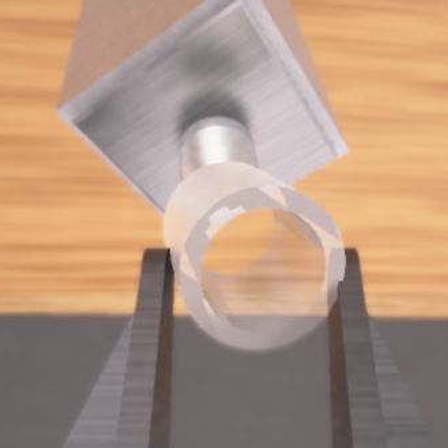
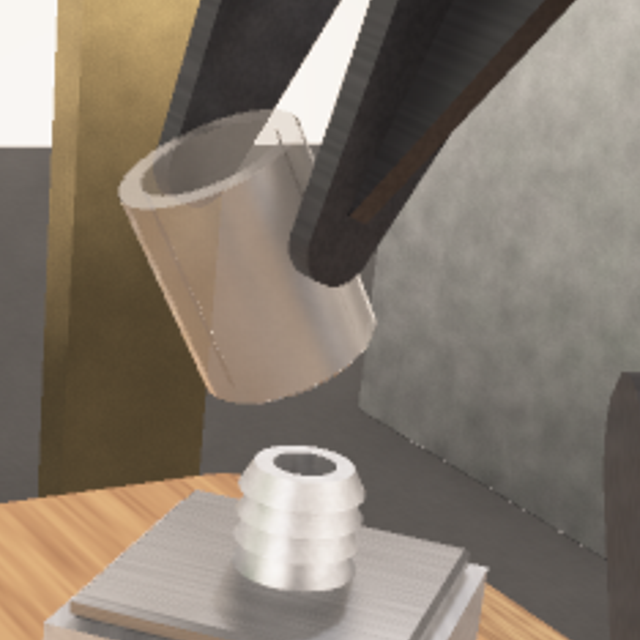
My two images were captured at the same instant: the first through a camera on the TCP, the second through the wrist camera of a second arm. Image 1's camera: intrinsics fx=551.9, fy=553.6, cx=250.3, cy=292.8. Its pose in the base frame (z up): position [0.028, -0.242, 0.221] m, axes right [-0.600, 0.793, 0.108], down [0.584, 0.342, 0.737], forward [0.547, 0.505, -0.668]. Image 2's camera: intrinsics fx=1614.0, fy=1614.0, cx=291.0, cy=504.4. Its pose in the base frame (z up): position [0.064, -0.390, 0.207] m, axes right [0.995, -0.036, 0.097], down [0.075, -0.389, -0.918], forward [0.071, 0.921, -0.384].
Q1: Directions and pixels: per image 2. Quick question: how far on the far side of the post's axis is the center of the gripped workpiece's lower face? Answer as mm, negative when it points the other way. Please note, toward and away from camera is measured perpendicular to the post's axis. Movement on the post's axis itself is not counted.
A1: -3
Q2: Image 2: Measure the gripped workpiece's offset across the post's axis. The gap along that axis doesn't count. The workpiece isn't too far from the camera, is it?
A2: No, it isn't.
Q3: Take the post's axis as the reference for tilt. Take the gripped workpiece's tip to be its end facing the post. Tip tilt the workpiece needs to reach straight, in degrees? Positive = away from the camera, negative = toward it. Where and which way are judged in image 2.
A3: -13°
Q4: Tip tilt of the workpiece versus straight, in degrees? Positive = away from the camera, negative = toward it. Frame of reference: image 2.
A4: +13°
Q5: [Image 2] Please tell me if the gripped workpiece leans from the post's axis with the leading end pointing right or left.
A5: right
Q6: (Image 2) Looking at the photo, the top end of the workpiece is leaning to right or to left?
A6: left
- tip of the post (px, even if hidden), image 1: (221, 191)
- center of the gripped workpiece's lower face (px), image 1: (227, 226)
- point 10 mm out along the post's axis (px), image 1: (225, 224)
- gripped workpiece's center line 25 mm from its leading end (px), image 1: (261, 268)
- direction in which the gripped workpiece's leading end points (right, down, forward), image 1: [-0.22, -0.33, 0.92]
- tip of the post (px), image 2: (304, 463)
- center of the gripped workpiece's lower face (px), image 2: (290, 351)
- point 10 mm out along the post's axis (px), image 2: (312, 389)
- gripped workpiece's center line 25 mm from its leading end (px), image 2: (214, 171)
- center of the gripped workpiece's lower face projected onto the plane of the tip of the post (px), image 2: (278, 469)
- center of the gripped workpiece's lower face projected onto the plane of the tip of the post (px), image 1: (221, 173)
